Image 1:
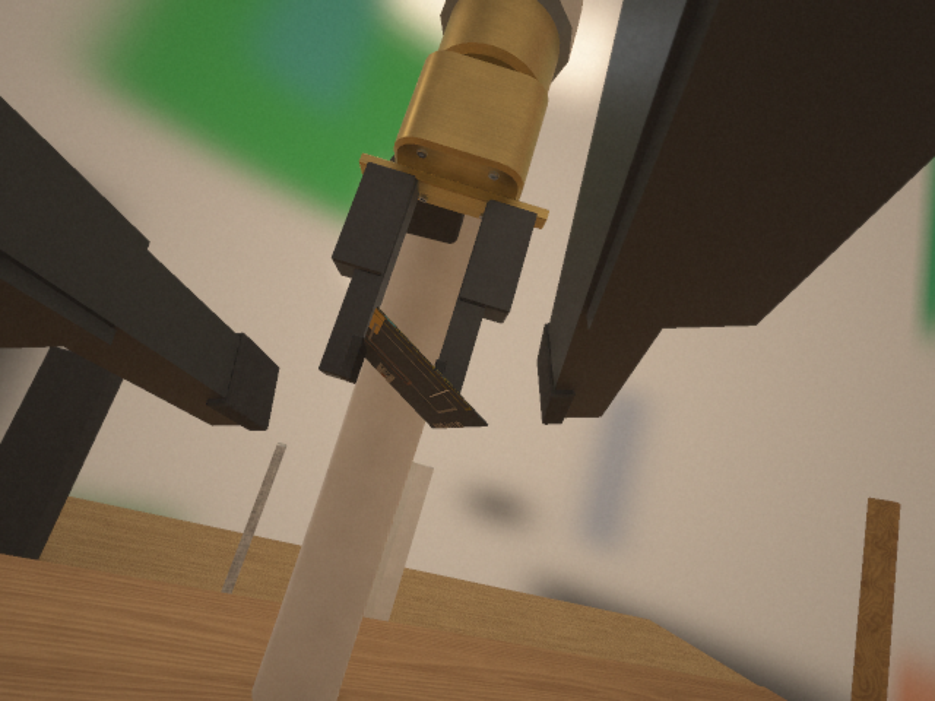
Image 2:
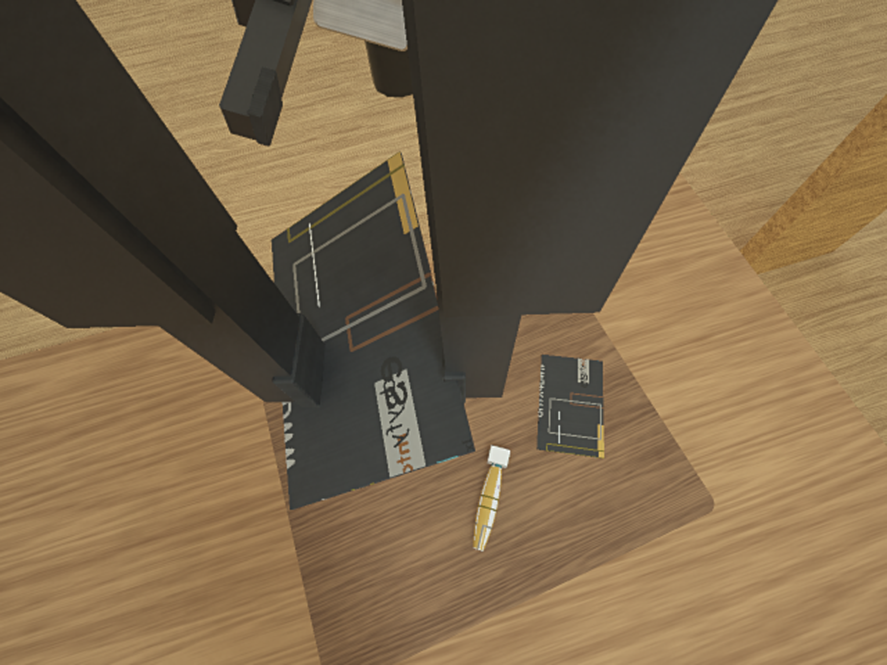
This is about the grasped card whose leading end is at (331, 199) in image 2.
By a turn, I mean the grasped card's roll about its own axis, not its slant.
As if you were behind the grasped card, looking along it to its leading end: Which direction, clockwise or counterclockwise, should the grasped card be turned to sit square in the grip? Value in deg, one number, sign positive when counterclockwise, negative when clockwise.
-28.2
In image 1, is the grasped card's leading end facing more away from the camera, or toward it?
Toward
